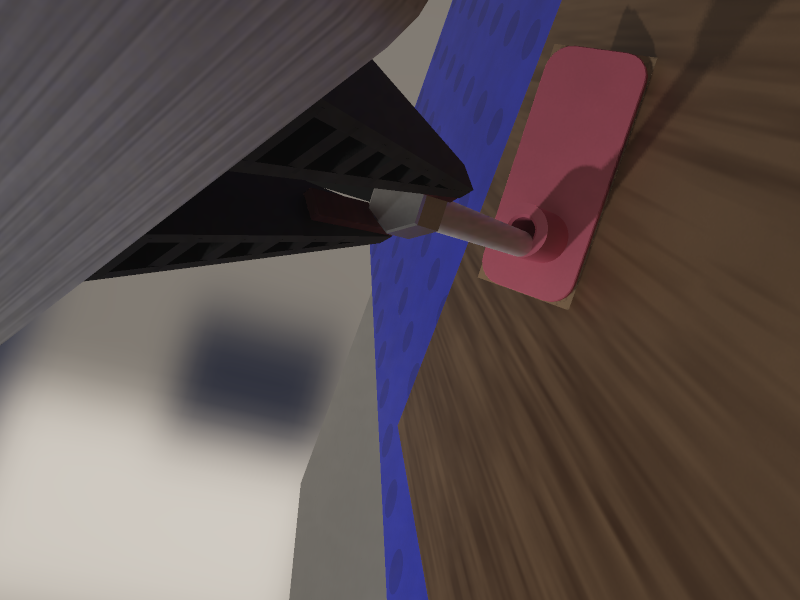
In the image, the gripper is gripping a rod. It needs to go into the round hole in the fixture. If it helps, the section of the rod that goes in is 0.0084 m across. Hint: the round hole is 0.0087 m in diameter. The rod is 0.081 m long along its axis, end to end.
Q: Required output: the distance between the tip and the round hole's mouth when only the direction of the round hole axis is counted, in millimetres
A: 0.4 mm
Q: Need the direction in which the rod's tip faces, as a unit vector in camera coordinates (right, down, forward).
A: [0.48, 0.04, 0.87]
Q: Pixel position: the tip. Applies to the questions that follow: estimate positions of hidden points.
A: [520, 243]
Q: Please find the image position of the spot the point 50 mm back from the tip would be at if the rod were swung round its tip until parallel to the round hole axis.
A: [445, 222]
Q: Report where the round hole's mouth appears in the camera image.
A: [521, 230]
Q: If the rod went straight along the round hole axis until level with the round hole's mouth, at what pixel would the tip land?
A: [520, 243]
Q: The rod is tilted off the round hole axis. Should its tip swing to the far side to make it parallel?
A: no
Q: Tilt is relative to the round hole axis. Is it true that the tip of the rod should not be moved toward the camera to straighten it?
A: No
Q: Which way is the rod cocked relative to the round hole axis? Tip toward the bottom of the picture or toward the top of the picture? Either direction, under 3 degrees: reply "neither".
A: neither
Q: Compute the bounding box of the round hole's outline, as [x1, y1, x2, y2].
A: [508, 216, 534, 243]
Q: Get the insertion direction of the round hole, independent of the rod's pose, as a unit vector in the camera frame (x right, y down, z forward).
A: [0.54, 0.04, 0.84]
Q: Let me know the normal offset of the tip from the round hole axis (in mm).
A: 4.4 mm
